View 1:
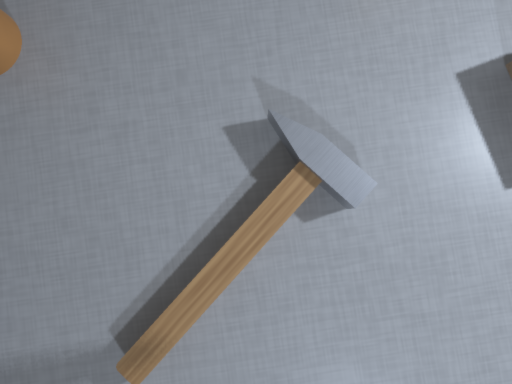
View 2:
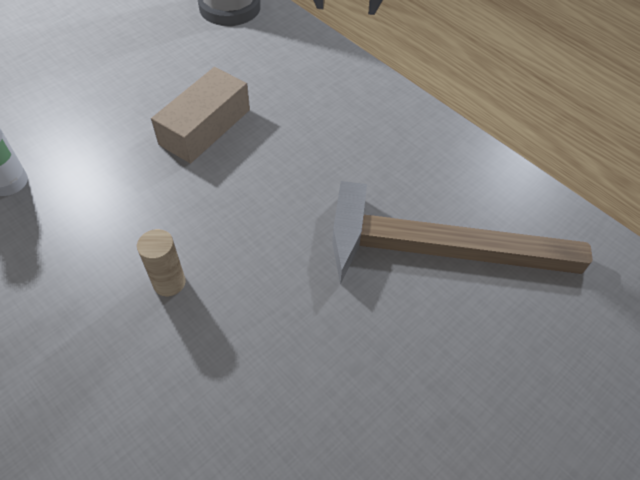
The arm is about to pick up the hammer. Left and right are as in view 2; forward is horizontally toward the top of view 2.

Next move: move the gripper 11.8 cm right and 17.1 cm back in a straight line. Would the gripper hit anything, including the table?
No
